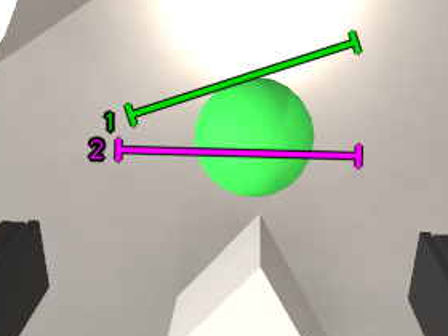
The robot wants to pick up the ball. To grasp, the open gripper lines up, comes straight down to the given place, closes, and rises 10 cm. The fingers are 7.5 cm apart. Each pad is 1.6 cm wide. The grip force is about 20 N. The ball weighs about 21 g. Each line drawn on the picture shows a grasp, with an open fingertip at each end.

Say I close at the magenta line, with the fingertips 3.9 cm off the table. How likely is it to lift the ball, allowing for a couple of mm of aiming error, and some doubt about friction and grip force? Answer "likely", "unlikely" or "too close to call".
unlikely
